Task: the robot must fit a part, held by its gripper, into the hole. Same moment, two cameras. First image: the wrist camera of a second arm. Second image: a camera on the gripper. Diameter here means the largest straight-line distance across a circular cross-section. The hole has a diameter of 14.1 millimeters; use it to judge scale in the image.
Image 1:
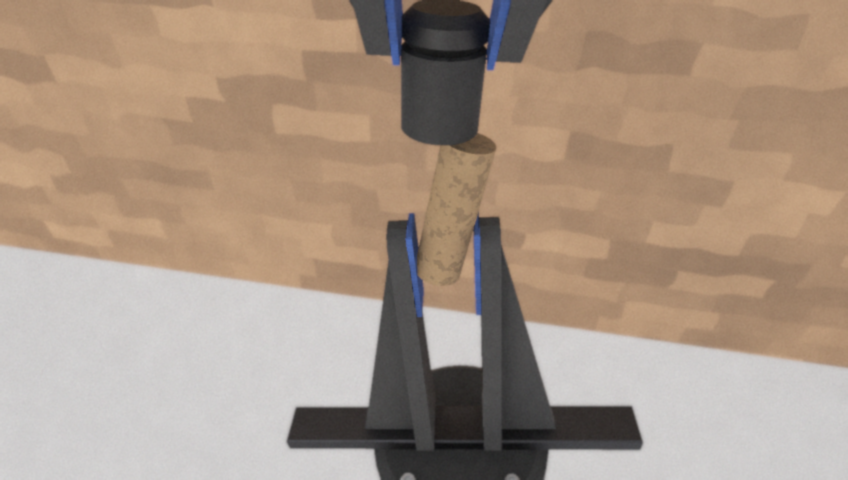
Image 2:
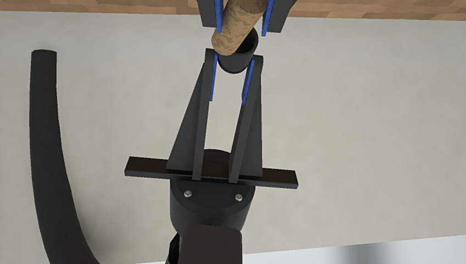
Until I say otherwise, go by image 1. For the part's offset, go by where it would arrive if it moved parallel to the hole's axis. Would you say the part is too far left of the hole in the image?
No
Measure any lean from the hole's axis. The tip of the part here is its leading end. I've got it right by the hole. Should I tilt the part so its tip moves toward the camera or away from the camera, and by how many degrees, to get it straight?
Tip toward the camera, 2.9°
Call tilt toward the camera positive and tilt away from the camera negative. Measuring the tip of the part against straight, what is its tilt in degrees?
-2.9°
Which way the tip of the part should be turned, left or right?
It should be turned to the left.
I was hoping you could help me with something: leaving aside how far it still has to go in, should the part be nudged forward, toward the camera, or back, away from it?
back
